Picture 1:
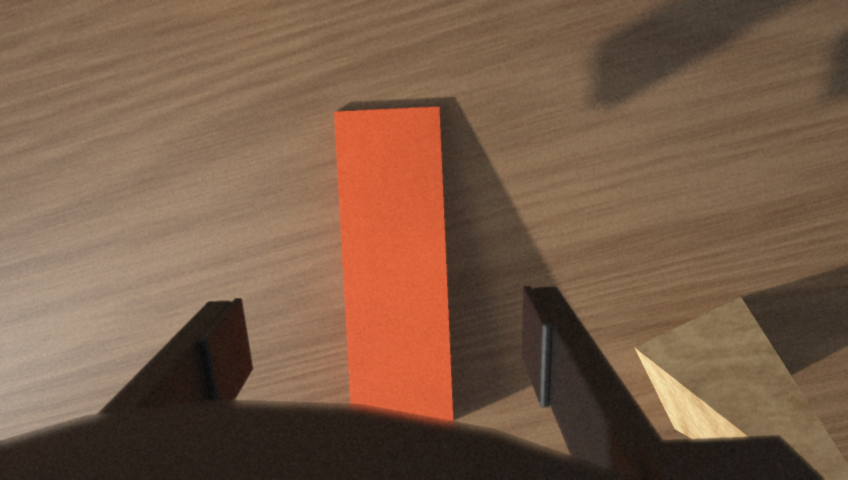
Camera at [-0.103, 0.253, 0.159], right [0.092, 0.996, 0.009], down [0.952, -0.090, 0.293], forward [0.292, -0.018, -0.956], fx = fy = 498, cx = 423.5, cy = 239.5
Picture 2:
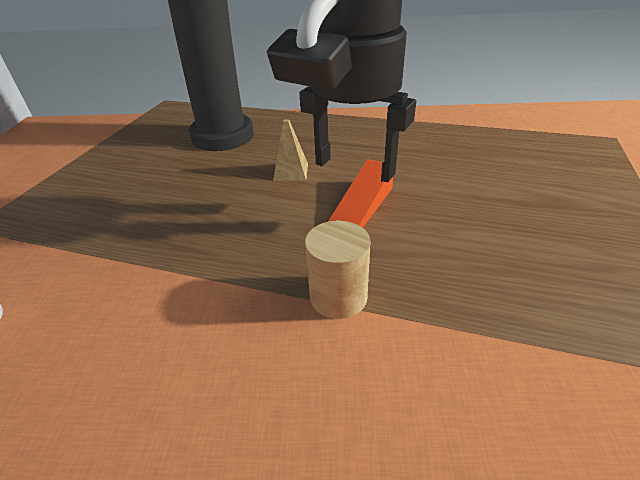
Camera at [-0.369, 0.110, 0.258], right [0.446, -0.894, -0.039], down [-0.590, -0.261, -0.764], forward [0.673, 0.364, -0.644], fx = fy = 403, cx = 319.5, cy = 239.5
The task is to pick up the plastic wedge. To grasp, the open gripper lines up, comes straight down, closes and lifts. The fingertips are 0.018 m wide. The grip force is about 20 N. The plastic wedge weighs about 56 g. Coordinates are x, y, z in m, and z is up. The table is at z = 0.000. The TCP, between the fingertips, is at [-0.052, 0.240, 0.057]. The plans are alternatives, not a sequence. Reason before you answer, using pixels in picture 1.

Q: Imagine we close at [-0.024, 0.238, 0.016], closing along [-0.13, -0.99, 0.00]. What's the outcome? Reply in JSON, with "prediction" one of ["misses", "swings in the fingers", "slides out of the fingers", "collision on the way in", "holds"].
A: Open fingertips: [299, 344] and [492, 349]
Their height above the table: 0.016 m
Way in: clear.
The fingers overlap it by 0.007 m from their tips.
Width at the pads: 0.032 m
Once gripped, the pads press on it head-on.
Weight: about 56 g
Center of mass: [400, 338], 0.001 m horizontally from the middle of where it's gripped
The pads can hold that.
Answer: {"prediction": "holds"}

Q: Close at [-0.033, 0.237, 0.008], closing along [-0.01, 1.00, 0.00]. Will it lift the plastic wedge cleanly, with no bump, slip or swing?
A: Open fingertips: [299, 319] and [484, 302]
Their height above the table: 0.008 m
Way in: clear.
The fingers overlap it by 0.013 m from their tips.
Width at the pads: 0.032 m
Once gripped, the pads press on it head-on.
Weight: about 56 g
Center of mass: [400, 338], 0.009 m horizontally from the middle of where it's gripped
The pads can hold that.
Answer: Yes

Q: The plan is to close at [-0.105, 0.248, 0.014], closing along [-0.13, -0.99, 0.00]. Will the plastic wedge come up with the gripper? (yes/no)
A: Open fingertips: [288, 75] and [512, 83]
Their height above the table: 0.014 m
Way in: clear.
Between the pads: nothing. They close 0.011 m short of it.
Answer: no

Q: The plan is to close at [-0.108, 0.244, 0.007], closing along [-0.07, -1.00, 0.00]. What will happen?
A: Open fingertips: [279, 74] and [493, 68]
Their height above the table: 0.007 m
Way in: clear.
Between the pads: nothing. They close 0.016 m to the side of it.
Answer: The fingers miss it, and close on air.
